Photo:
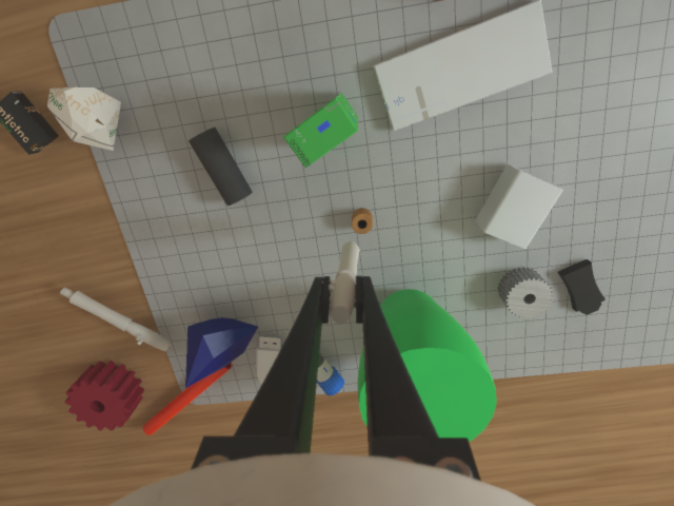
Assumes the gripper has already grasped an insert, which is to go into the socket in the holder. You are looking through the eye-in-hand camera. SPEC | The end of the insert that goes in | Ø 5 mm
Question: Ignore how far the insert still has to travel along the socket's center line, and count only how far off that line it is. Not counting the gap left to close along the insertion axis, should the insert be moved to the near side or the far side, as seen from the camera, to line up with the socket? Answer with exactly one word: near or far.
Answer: near
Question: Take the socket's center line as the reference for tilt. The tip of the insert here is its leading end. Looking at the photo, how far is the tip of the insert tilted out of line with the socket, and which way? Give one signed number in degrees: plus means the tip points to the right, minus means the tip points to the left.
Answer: 2°
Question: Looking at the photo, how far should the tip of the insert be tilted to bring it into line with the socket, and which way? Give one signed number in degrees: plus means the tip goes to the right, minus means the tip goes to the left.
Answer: -2°
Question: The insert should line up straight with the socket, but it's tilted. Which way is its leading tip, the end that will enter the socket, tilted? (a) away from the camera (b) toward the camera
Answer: a
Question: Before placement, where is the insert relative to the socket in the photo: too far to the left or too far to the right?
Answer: It's too far to the left.
